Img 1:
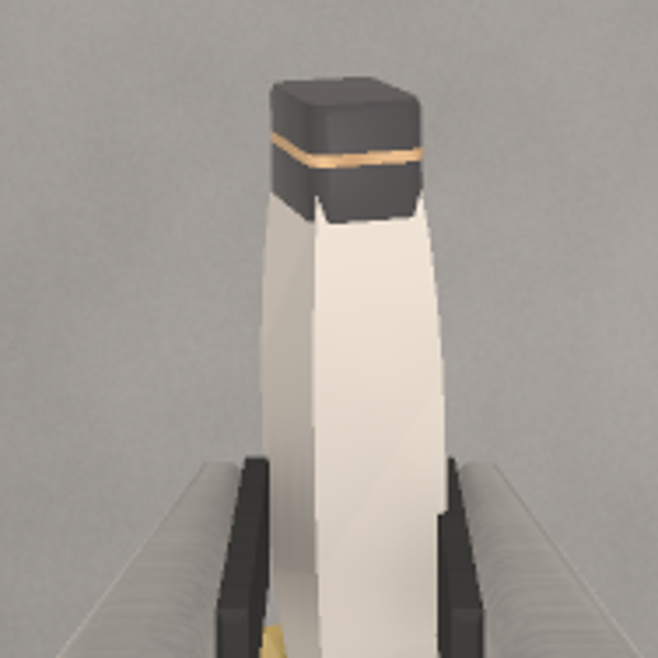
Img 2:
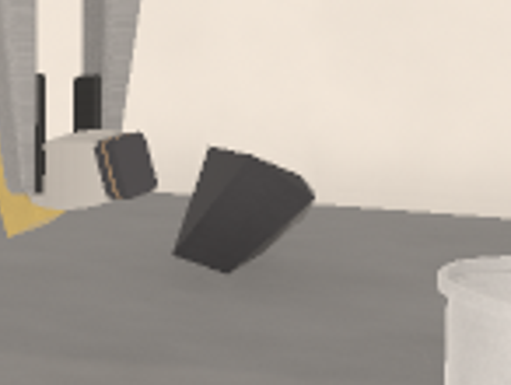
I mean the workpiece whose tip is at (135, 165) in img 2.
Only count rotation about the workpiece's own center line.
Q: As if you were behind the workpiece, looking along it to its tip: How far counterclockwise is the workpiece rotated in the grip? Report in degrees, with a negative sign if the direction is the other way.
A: -17
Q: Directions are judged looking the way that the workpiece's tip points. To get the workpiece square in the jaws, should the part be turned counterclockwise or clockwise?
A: Counterclockwise
